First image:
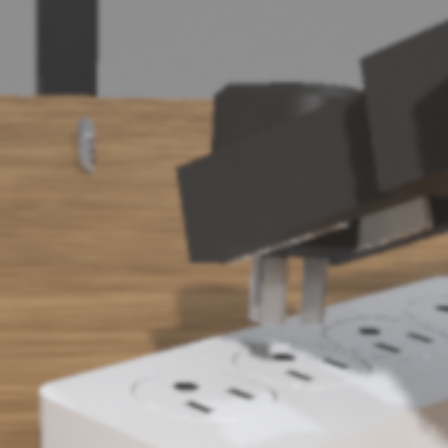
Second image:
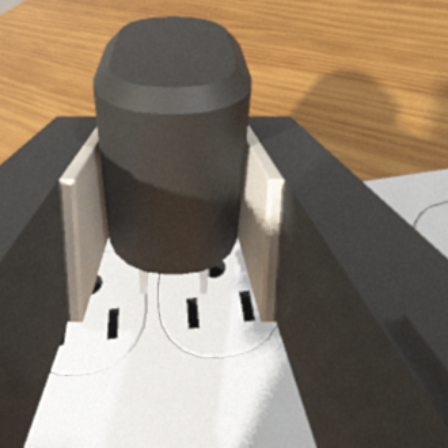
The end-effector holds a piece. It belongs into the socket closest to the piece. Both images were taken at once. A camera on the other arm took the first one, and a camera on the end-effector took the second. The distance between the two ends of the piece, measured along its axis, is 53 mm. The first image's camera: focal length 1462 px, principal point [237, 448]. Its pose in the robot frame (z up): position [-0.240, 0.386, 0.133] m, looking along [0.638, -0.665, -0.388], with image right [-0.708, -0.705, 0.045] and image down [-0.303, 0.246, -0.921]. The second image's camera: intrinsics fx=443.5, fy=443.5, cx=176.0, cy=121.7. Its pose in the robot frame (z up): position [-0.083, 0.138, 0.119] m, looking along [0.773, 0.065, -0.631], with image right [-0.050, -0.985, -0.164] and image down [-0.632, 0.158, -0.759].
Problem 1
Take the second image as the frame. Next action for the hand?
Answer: Swing the piece's tail end 10.9° to the left and 7.3° nearer to the camera, pivoting on its tip. Roll it 2.2° anticlockwise, as seen from its tail end. Shift the piece 8.4 mm to the right and 2.0 mm nearer to the camera. Then push it straight in.
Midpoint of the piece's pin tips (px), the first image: [276, 323]
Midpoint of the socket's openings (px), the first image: [301, 363]
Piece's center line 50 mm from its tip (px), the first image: [290, 98]
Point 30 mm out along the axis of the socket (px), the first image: [309, 239]
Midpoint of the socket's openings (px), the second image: [217, 289]
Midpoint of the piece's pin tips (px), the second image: [173, 264]
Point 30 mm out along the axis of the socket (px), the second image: [201, 210]
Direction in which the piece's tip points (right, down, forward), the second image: [0.00, 0.86, 0.51]
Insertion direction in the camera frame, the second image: [0.16, 0.76, 0.63]
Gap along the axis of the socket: 11.6 mm
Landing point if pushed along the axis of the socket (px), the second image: [181, 290]
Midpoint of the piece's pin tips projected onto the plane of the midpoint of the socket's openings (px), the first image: [273, 370]
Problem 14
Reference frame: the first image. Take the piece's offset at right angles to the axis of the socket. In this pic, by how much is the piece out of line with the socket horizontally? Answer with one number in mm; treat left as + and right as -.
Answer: +6.4 mm
